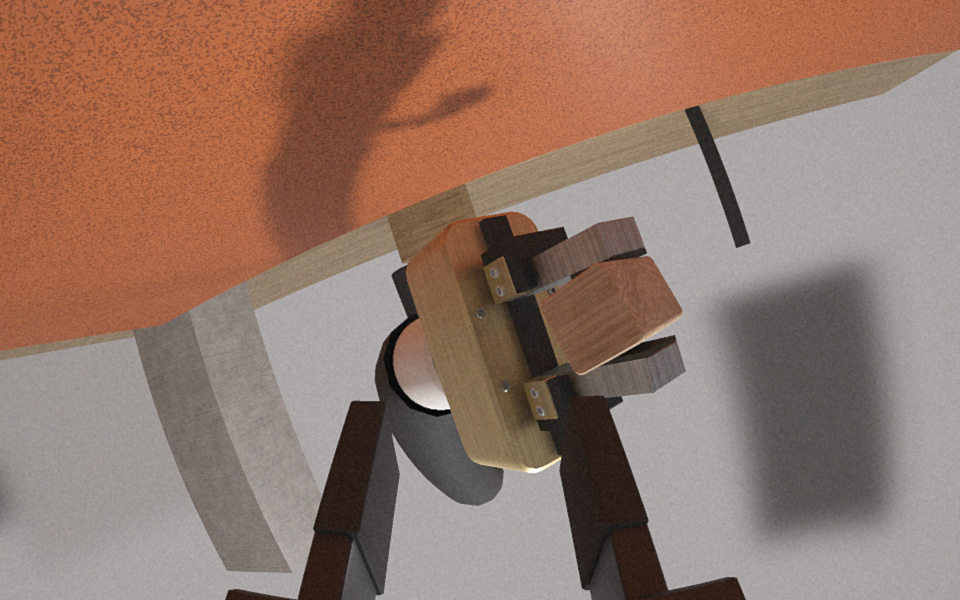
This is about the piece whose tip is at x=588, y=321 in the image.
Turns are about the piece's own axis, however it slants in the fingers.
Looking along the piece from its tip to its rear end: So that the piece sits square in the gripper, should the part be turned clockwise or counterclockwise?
Clockwise
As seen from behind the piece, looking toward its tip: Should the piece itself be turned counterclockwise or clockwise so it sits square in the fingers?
Counterclockwise
